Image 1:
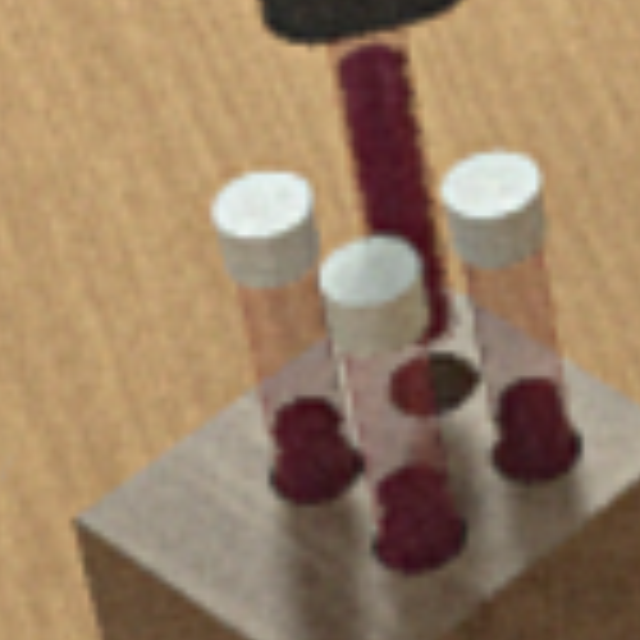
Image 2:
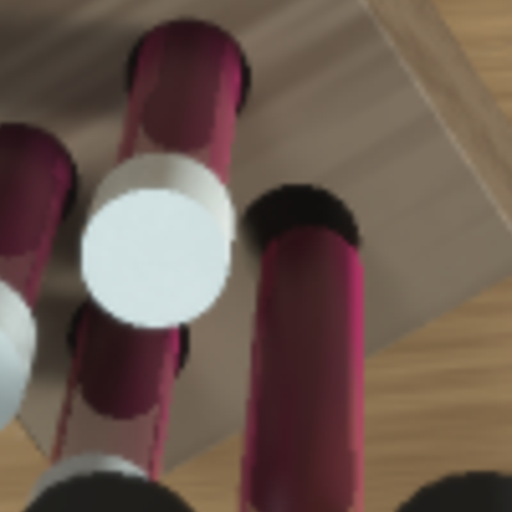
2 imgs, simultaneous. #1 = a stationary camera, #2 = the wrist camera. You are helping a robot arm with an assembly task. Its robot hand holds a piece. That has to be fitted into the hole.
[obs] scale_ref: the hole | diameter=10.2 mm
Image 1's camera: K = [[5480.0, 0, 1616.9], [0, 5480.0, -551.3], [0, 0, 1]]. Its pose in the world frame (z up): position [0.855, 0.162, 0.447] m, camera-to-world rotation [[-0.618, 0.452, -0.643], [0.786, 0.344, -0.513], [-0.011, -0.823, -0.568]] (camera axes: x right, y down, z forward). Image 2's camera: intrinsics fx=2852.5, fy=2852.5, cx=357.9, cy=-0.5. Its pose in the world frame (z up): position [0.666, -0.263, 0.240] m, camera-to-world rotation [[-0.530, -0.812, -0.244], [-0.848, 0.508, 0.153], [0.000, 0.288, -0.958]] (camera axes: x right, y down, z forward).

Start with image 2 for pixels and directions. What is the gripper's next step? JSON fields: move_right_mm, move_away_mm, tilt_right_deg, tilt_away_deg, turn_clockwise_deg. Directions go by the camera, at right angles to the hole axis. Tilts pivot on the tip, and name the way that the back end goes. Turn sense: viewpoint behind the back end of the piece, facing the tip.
{"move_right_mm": -1.1, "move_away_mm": 0.3, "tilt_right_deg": 0, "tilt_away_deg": 0, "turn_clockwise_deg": 0}
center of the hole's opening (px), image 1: x=433, y=384
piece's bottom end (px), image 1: x=420, y=332
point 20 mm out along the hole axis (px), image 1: x=408, y=249
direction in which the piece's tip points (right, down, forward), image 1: [0.01, 0.82, 0.57]
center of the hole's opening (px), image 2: x=298, y=241
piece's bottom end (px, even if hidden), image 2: x=310, y=270
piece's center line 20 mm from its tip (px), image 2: x=306, y=375
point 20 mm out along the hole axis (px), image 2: x=292, y=340
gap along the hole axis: 7.0 mm
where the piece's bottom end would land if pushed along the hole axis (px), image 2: x=312, y=238
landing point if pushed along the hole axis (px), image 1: x=428, y=378
